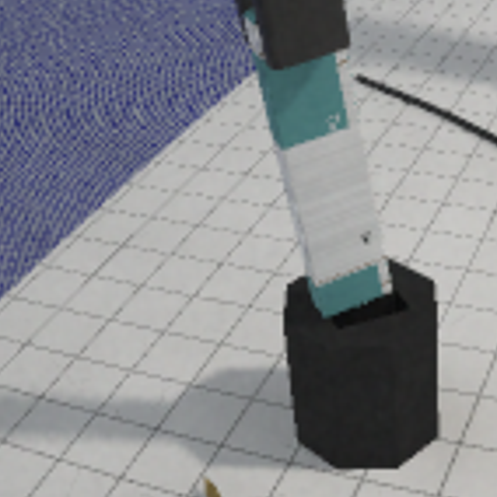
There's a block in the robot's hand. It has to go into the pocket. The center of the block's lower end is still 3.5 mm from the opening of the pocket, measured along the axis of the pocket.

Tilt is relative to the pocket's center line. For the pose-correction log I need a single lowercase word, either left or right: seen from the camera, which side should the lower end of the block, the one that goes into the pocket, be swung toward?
left

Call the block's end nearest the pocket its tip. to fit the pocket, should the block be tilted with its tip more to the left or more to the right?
left

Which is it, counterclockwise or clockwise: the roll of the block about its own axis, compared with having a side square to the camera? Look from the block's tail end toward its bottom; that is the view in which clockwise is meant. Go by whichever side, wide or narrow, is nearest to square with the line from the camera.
Counterclockwise

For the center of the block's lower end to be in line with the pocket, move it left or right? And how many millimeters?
3.8 mm right

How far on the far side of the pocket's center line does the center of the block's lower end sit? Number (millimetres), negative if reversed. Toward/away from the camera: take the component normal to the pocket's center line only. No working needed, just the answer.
0.9

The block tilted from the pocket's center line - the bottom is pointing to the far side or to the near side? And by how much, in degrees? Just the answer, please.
2° to the far side
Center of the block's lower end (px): (353, 298)
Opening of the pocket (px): (367, 309)
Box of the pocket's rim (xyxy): [323, 289, 411, 329]
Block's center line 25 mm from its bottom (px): (336, 225)
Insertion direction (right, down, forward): [-0.01, 0.84, 0.54]
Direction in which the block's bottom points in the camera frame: [0.12, 0.81, 0.57]
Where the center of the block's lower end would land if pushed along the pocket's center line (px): (354, 308)
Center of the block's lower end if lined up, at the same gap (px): (366, 299)
